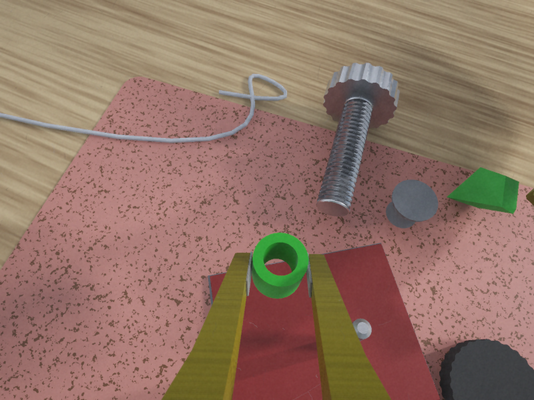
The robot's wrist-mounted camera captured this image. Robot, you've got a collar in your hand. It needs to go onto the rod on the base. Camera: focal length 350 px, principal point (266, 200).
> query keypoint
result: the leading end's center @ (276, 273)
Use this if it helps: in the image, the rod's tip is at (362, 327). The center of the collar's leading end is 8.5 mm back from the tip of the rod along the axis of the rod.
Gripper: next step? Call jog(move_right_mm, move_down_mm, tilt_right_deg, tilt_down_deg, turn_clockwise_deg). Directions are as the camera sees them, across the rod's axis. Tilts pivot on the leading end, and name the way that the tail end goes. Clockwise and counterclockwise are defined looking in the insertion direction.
jog(33.9, 19.1, -2, 0, 0)
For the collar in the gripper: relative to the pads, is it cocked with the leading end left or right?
Left
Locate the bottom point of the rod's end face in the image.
(363, 333)
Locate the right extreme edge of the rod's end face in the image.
(368, 327)
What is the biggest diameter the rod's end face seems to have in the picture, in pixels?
12 px
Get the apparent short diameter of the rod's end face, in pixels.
11 px
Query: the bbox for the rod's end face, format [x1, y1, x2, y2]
[357, 322, 368, 333]
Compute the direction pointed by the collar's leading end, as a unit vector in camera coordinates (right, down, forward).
[-0.05, 0.47, 0.88]
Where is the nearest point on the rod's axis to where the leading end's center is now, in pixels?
(368, 324)
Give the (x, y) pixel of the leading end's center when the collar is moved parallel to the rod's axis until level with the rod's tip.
(275, 279)
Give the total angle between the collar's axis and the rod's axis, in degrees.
2.3°
